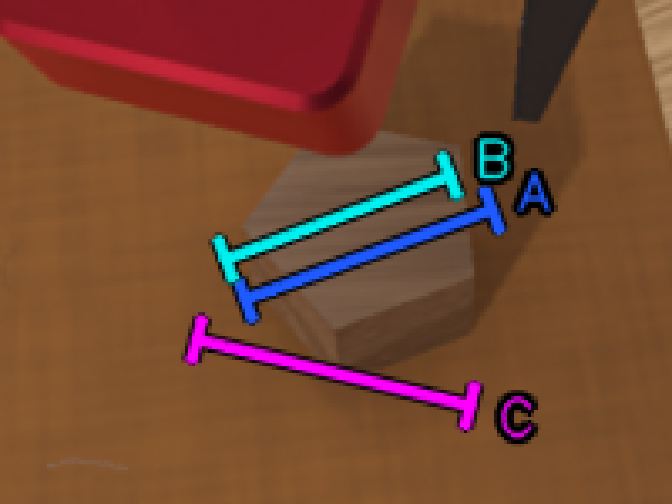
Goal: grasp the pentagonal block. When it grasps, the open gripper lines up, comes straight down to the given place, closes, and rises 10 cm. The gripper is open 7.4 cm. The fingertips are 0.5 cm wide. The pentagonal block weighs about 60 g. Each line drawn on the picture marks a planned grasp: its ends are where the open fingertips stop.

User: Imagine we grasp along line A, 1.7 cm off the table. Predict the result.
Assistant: It's held firmly, and lifts cleanly.
